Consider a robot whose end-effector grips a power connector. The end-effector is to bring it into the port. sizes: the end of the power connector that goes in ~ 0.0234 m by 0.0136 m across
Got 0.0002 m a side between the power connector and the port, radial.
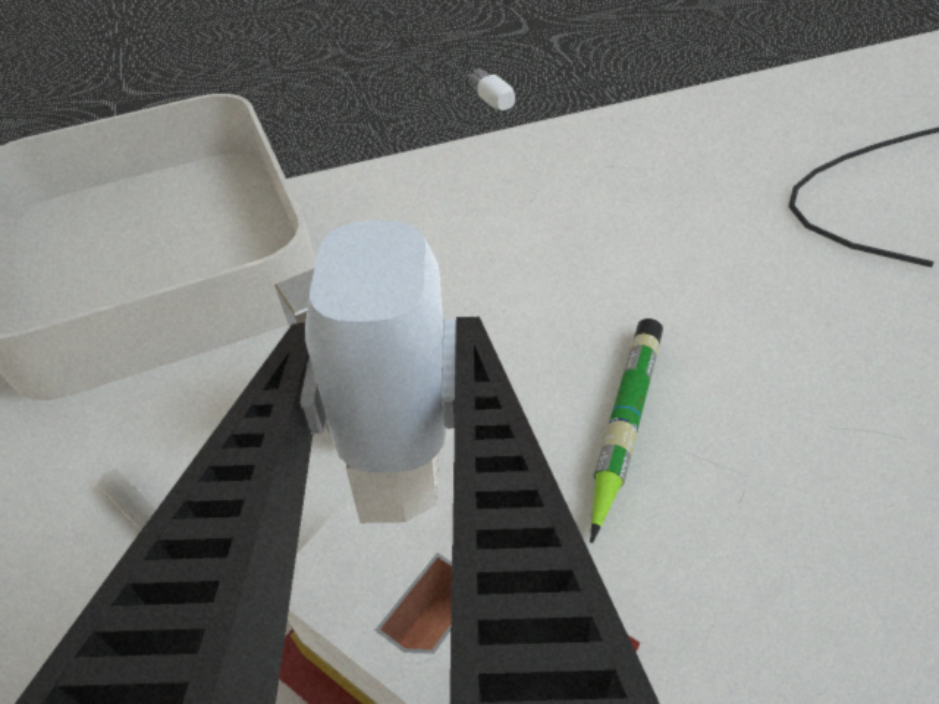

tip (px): (402, 468)
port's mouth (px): (430, 606)
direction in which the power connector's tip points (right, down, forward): [0.01, 0.68, 0.73]
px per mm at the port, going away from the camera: 3.8
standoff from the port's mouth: 62 mm
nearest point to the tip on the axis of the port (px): (398, 472)
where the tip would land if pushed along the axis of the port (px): (433, 603)
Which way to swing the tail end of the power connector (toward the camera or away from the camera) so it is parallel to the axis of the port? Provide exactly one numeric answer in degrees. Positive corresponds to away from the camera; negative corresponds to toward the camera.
0
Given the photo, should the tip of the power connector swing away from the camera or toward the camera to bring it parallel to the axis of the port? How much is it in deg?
0 degrees
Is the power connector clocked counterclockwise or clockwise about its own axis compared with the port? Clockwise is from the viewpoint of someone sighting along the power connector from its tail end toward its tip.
counterclockwise
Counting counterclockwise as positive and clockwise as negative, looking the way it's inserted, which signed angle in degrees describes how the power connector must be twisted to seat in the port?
-37°
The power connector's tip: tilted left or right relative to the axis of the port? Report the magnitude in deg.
left, 2 degrees
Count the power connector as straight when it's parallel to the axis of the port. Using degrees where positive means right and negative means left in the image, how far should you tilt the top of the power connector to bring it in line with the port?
-2°
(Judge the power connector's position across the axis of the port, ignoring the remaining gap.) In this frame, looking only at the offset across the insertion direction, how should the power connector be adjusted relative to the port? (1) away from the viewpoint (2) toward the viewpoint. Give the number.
2
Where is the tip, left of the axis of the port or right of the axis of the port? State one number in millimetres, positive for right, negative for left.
1
